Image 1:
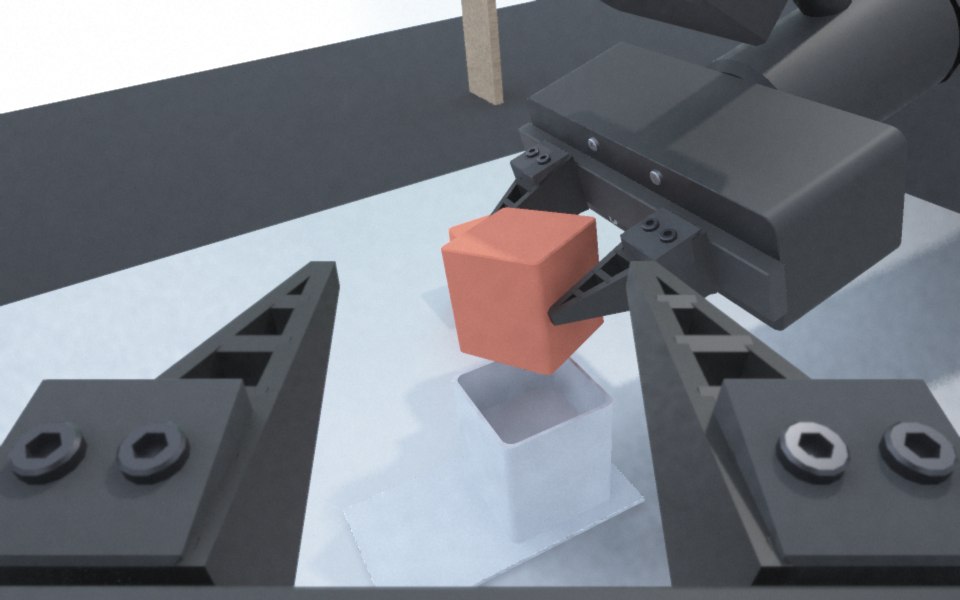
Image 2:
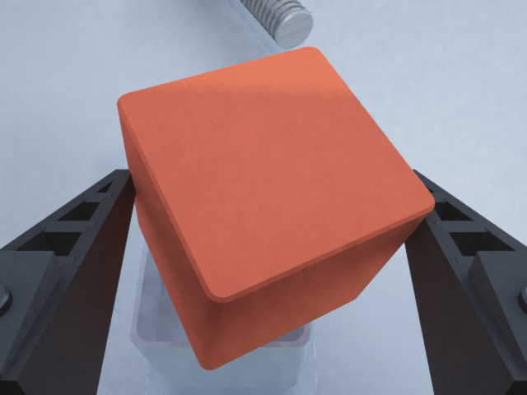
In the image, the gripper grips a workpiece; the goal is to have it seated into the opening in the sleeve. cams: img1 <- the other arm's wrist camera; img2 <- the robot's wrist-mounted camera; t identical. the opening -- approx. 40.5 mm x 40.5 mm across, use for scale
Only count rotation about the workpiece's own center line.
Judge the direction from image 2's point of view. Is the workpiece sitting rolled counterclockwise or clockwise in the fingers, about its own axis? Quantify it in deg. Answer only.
28° counterclockwise
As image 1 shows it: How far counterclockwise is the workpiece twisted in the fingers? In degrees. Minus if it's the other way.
28
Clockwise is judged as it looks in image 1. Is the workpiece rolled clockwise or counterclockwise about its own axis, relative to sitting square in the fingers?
Counterclockwise
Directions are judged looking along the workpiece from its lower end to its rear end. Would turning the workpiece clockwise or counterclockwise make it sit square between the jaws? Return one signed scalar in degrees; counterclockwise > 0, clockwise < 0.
28
